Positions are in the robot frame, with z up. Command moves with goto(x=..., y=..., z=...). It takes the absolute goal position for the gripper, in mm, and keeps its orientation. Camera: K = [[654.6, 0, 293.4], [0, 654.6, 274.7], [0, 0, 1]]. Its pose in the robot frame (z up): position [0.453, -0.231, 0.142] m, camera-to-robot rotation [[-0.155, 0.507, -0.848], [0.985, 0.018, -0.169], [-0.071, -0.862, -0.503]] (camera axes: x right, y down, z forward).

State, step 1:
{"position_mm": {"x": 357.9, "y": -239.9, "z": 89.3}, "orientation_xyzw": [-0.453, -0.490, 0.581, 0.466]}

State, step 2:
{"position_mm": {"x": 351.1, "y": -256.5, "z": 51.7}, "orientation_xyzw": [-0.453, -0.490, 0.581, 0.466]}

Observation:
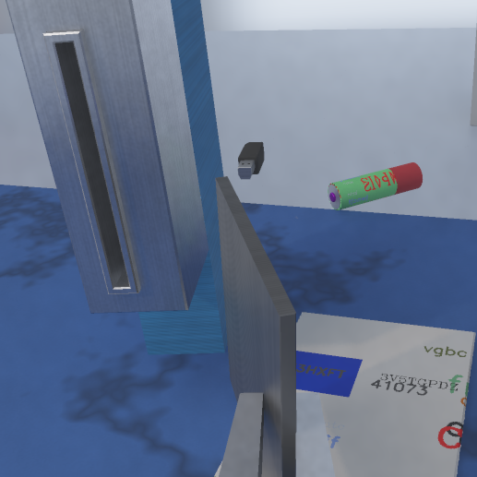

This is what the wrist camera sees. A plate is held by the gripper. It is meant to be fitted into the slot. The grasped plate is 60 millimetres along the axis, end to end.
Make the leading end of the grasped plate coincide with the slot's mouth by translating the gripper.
goto(x=351.6, y=-286.7, z=83.1)
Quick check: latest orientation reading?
[-0.453, -0.490, 0.581, 0.466]
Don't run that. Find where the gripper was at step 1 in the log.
{"x": 357.9, "y": -239.9, "z": 89.3}
